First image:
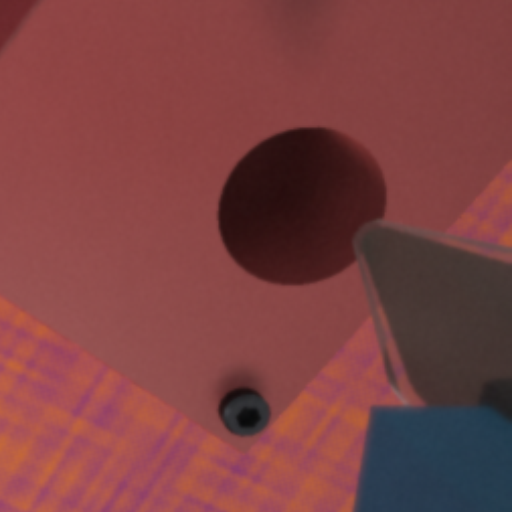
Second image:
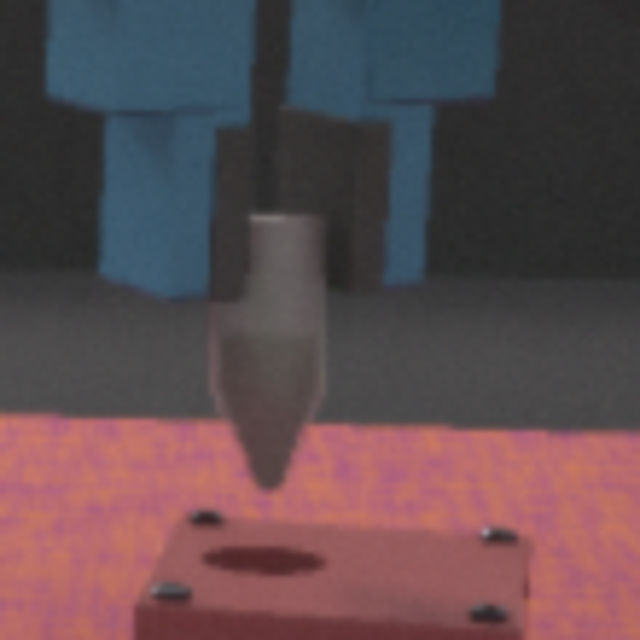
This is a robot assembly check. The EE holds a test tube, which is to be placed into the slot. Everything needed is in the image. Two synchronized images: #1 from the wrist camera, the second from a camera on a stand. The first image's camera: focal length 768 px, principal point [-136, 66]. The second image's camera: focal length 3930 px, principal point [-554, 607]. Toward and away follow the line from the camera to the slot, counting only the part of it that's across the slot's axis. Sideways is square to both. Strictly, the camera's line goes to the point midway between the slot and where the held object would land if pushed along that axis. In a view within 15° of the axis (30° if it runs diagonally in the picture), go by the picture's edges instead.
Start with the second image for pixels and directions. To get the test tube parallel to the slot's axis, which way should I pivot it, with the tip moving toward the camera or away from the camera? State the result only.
away

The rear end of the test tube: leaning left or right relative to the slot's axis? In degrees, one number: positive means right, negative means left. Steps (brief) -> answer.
Tip at [268, 491]
30 mm back along its center line: [267, 314]
If it were straight, that would be at [278, 316]
The difference has a component of 10.5 px left
At about 6.06 px/mm, that's 10.5 / 6.06 = 1.7 mm
Its rear end leans asin(1.7 / 30) = 3° that way, so its tip points right
So: -3

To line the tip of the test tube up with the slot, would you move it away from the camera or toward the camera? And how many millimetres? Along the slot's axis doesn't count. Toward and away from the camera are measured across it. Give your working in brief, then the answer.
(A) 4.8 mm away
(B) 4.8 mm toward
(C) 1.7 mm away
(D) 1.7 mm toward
The second image: tip at [268, 491], slot at [264, 560]
The first image: tip at [374, 238], slot at [302, 208]
Let g be the gap along the axis, d the offset away from the second image's camera, and s the offset to the right in the second image
s ≈ 0.1 mm
In the second image it looks 11.8 mm out along the axis: 0.97 g + 0.23 d = 11.8
In the first image it looks -1.7 mm across the axis (down is positive): 1.0 d + 0.05 s = -1.7
Solving: g = 12.6 mm, d = -1.7 mm
So: C
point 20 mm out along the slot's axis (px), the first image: [414, 284]
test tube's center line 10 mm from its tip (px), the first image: [438, 294]
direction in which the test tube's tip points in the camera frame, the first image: [0.00, -0.34, 0.94]
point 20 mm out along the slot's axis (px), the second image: [270, 445]
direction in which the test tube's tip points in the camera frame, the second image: [0.03, 0.99, 0.11]
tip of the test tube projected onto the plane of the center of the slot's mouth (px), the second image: [265, 562]
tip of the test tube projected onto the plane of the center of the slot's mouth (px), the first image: [309, 196]

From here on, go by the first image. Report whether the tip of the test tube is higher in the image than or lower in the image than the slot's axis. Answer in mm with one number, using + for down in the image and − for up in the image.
-1.7
